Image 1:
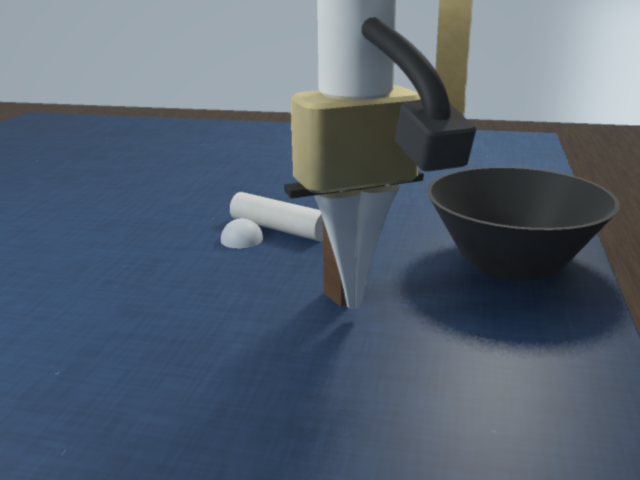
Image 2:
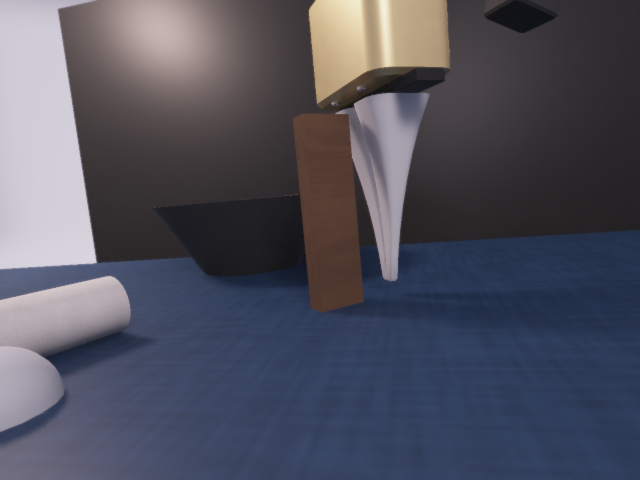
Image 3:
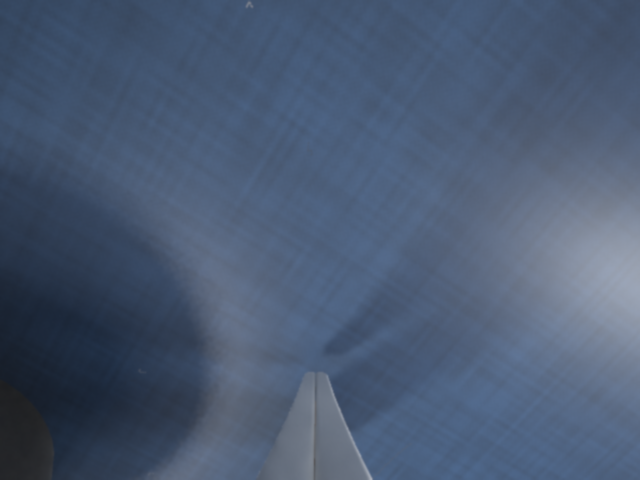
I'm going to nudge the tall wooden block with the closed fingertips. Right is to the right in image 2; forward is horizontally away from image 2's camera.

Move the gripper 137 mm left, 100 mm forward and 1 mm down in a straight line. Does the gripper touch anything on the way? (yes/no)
yes
